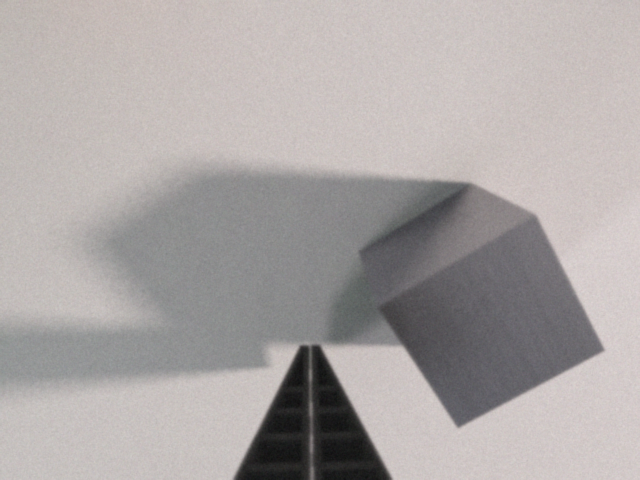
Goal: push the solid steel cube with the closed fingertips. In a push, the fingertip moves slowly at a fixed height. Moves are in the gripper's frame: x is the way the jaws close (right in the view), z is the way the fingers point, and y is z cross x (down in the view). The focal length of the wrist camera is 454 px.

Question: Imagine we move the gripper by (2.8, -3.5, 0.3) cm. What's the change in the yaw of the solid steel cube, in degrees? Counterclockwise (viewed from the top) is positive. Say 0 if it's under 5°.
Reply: -31
